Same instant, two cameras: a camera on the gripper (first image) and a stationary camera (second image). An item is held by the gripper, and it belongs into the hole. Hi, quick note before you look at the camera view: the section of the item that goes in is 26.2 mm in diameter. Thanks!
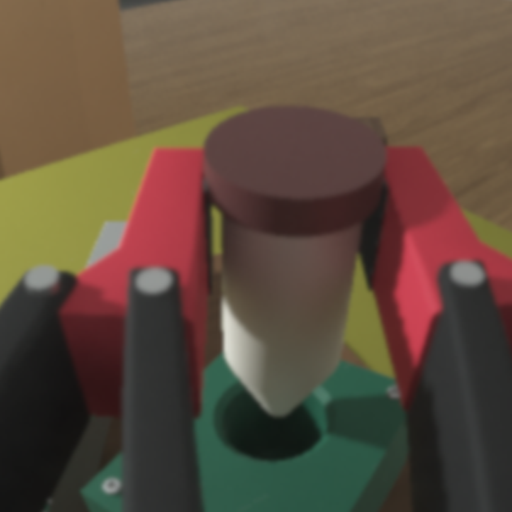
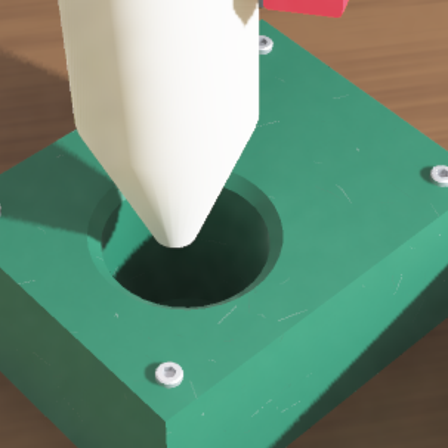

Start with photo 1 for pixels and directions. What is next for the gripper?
Tilt the item's top 3.5° left and 5.5° away from the camera, pivoting on its lower end. Move the item 1.1 mm left and 1.7 mm towards the camera. Then guide it straight in.
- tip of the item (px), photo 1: [278, 405]
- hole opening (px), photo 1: [274, 414]
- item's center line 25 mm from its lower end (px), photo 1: [283, 341]
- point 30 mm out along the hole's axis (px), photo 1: [270, 328]
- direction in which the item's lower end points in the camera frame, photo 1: [0.00, 0.86, 0.50]
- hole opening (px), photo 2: [185, 233]
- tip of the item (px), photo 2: [175, 233]
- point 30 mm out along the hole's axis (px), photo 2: [182, 90]
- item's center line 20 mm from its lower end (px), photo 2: [168, 131]
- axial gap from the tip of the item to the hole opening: 1.5 mm
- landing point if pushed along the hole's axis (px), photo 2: [175, 239]
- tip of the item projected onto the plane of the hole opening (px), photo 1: [278, 409]
